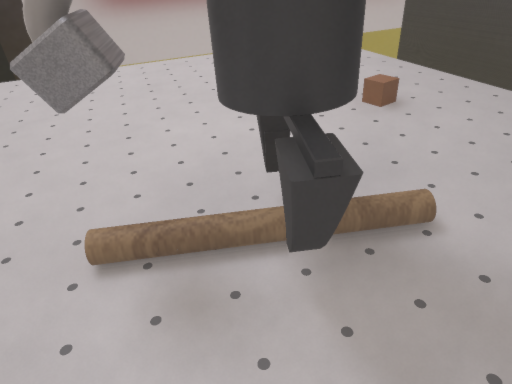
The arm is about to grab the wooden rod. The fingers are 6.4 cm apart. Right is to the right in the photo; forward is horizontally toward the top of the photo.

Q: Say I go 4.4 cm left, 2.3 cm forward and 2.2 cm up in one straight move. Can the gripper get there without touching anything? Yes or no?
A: Yes
